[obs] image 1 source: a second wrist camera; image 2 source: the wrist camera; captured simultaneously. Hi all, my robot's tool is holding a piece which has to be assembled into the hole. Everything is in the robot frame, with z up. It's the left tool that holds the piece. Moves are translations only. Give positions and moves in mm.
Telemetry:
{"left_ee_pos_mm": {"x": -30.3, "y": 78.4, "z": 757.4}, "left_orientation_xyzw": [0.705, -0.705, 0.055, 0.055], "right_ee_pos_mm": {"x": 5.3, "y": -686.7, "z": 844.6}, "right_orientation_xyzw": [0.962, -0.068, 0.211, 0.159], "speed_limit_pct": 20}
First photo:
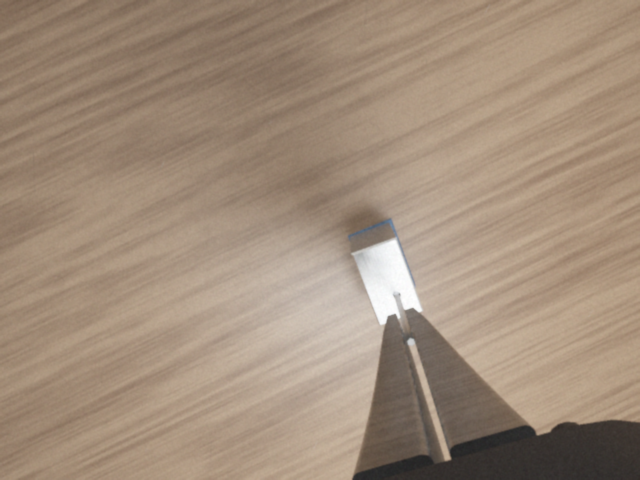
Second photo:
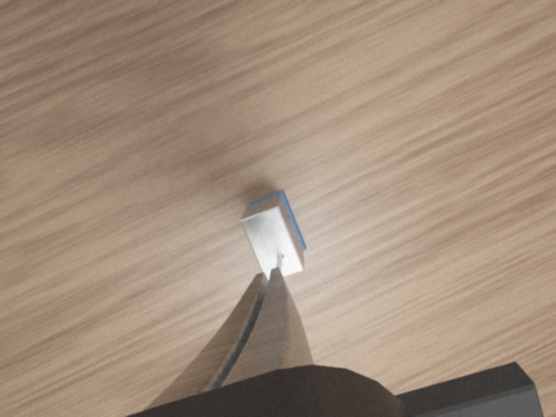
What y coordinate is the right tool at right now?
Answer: -686.7 mm
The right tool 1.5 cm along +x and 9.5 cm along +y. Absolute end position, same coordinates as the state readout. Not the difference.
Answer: {"x": 20.3, "y": -591.7, "z": 844.6}
